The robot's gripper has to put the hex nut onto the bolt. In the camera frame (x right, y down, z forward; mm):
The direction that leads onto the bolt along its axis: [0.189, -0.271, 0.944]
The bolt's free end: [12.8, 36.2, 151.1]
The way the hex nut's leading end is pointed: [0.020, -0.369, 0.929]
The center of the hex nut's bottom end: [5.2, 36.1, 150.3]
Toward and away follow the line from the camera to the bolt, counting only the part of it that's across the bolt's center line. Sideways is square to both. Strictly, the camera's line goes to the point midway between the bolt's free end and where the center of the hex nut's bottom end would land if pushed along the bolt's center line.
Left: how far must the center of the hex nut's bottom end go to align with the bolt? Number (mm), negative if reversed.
-7.3
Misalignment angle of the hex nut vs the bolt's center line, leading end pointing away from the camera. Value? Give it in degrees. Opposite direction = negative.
-3
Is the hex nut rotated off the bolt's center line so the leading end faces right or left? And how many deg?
Left, 11 degrees
